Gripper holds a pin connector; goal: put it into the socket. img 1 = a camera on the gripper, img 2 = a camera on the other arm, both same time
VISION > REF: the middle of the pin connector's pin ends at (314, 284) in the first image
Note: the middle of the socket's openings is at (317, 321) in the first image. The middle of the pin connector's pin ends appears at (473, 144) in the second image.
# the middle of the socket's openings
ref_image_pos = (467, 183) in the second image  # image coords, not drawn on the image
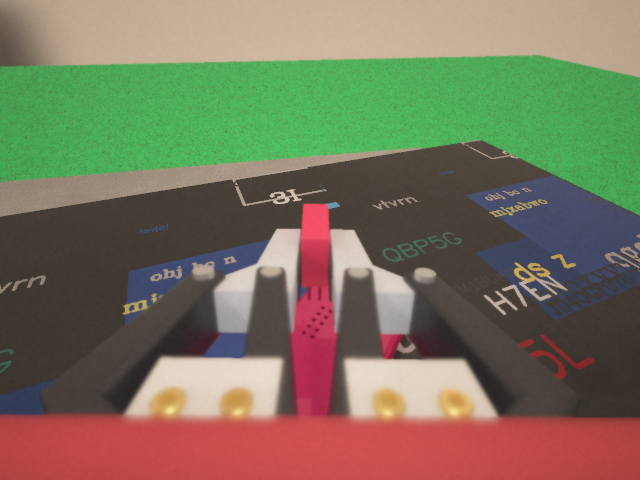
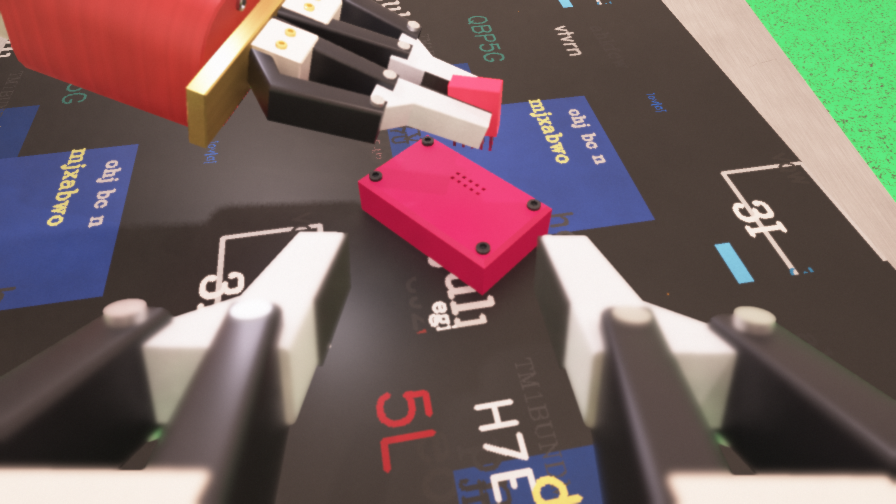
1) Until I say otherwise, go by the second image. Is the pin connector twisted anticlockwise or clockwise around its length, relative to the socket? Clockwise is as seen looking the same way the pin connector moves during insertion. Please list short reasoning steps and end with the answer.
Across its bottom, its midline runs from (454, 142) to (492, 147)
Matched to the socket, that would run from (458, 136) to (487, 153)
So it's rolled about 31° anticlockwise
Answer: Anticlockwise
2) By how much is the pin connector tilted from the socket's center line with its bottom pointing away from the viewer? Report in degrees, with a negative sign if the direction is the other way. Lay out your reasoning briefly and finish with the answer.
If it were straight, the pin connector would be seen about 51° from end-on
It's seen about 51° from end-on
Its back end leans 51 - 51 = 0°
Answer: 0
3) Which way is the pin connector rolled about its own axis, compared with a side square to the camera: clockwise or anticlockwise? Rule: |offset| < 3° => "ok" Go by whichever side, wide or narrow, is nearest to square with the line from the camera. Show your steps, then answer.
Across its bottom, its midline runs from (454, 142) to (492, 147)
Square to the camera, that would run from (453, 144) to (492, 145)
So it's rolled about 8° clockwise
Answer: Clockwise
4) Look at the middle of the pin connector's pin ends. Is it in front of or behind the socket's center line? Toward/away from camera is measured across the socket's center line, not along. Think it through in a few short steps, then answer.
The second image: bottom at (473, 144), socket at (467, 183)
The first image: bottom at (314, 284), socket at (317, 321)
Let g be the gap along the axis, d the offset away from the second image's camera, and s the offset to the right in the second image
s ≈ 1.5 mm
In the second image it looks 14.9 mm out along the axis: 0.74 g + 0.68 d = 14.9
In the first image it looks -1.5 mm across the axis (right is positive): -0.99 d - 0.17 s = -1.5
Solving: g = 19.0 mm, d = 1.3 mm
Answer: Behind
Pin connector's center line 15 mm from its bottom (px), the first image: (315, 252)
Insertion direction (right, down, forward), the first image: [-0.02, 0.79, 0.62]
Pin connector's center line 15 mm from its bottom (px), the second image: (474, 112)
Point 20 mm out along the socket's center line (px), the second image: (469, 144)
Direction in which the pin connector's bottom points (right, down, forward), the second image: [-0.01, 0.65, 0.76]
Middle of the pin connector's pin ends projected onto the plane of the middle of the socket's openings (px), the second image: (471, 181)
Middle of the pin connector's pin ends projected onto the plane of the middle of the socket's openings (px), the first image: (314, 318)
